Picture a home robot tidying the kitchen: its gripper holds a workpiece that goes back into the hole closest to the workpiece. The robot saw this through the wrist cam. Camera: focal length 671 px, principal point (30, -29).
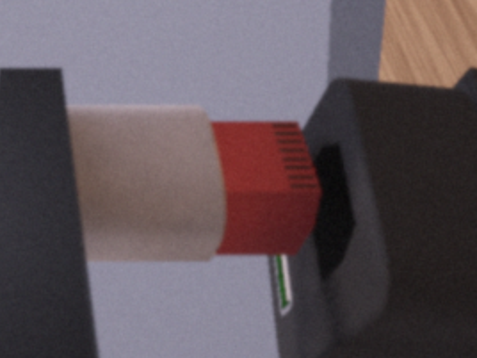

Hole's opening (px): (328, 205)
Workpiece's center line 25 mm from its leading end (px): (120, 181)
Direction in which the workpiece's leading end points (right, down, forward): [1.00, 0.00, 0.00]
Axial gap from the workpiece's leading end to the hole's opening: 3 mm
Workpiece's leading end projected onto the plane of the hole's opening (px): (317, 183)

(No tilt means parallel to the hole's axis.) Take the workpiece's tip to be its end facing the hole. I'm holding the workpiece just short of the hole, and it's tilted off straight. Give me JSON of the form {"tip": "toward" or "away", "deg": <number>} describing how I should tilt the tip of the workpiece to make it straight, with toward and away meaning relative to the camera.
{"tip": "toward", "deg": 4}

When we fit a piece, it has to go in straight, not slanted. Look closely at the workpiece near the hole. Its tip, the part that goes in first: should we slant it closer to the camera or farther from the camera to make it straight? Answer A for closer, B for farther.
A

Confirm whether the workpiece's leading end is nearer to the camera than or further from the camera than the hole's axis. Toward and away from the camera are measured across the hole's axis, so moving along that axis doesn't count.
Further

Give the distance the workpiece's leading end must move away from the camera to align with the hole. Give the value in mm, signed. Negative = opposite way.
-4

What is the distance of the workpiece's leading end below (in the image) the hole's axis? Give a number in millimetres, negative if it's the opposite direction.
-3

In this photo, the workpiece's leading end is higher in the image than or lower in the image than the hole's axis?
Higher

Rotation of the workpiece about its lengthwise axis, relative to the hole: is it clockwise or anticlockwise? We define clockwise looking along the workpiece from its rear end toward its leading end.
Anticlockwise

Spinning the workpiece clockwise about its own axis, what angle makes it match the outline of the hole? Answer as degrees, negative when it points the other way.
4

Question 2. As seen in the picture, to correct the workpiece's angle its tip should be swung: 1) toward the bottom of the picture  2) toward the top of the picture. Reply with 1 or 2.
1

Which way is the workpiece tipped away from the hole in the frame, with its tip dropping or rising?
rising
